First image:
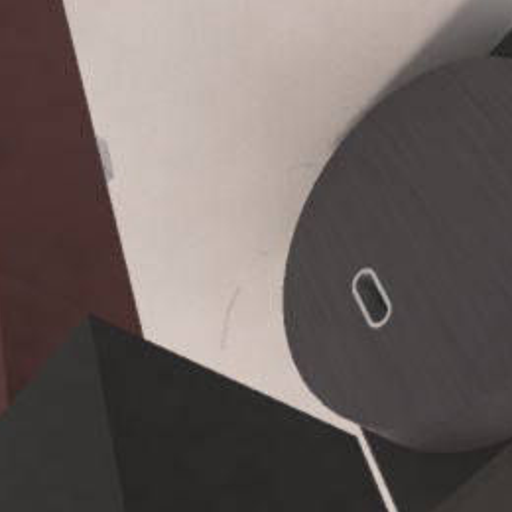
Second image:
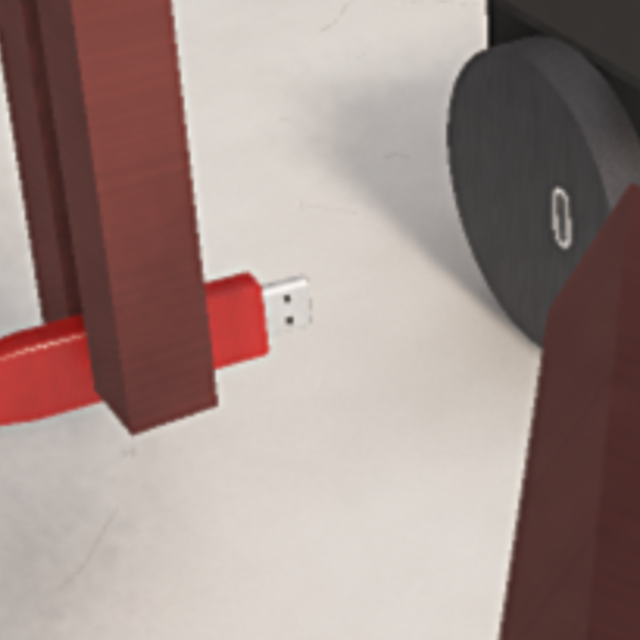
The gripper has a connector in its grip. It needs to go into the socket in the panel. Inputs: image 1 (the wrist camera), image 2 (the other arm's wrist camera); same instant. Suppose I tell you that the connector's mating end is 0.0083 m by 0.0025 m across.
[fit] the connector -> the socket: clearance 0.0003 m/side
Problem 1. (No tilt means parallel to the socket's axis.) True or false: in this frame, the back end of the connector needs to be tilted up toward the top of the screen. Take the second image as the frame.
False
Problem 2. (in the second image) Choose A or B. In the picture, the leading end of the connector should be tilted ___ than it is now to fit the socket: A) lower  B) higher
B
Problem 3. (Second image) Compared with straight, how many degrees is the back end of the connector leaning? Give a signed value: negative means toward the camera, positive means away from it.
+5°
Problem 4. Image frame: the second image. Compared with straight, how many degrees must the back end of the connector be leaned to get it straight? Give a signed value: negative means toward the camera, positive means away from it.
-5°
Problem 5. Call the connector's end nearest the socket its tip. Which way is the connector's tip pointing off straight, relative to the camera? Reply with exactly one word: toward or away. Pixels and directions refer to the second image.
toward
